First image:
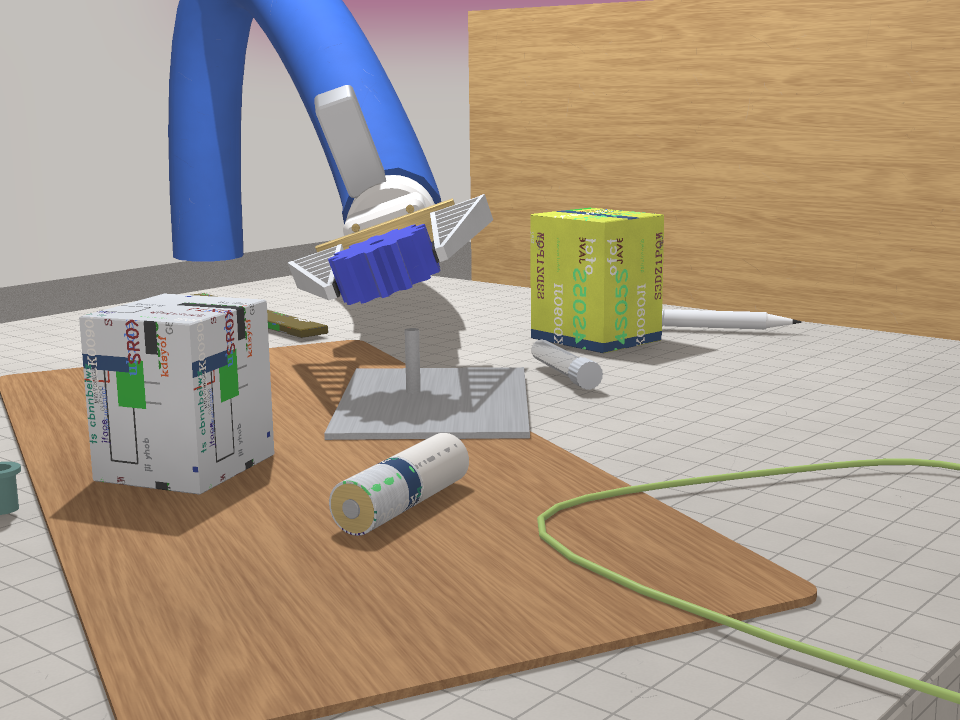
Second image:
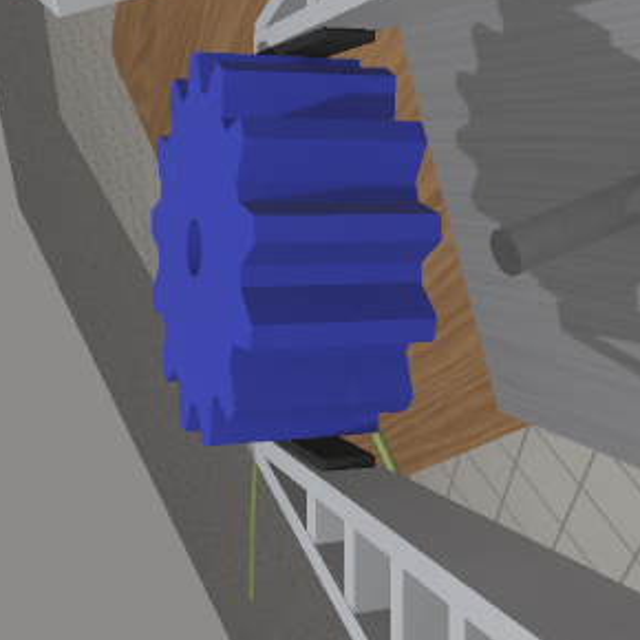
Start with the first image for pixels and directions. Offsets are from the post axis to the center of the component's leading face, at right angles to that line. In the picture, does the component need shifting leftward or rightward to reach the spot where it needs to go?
It needs shifting rightward.
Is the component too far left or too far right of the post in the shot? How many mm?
Left, 9.3 mm
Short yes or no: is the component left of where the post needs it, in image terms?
Yes
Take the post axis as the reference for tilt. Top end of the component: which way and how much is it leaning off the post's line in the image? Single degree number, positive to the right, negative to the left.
-18°
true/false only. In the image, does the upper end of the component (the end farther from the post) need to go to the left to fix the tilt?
false
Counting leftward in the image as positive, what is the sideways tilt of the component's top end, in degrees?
18°
